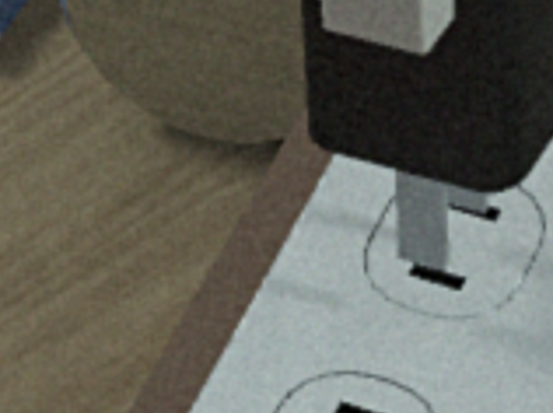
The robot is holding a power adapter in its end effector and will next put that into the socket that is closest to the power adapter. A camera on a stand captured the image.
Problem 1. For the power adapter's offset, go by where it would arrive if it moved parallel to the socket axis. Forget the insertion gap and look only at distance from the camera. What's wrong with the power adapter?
Too close to the camera.

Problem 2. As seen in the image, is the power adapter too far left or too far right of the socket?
Too far left

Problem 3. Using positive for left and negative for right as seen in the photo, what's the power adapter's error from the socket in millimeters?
+1 mm

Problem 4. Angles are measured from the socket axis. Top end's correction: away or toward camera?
toward

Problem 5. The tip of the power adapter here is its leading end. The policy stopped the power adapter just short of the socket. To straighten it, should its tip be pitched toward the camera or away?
Its tip should be pitched away from the camera.
